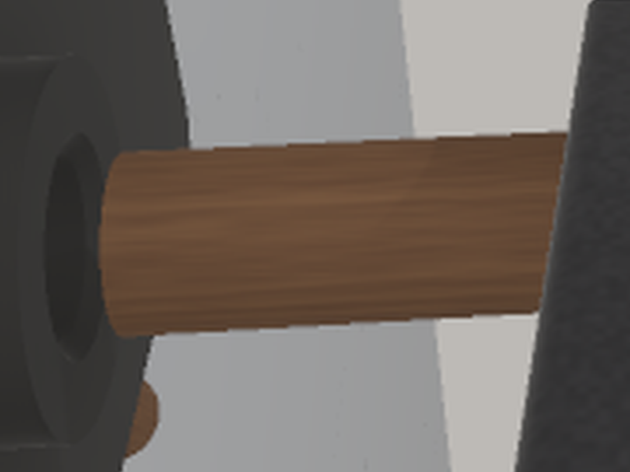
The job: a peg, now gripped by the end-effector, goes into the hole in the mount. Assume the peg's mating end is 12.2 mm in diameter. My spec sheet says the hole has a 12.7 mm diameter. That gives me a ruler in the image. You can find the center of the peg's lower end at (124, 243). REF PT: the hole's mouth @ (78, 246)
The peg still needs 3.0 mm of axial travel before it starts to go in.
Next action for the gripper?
It's lined up and straight, so push it straight in.
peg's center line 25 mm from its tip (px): (503, 224)
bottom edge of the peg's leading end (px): (124, 337)
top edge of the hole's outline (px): (79, 150)
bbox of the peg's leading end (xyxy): [100, 152, 146, 336]
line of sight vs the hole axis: 75°
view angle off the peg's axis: 76°
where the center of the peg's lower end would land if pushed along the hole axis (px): (78, 246)
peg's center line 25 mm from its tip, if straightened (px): (503, 223)
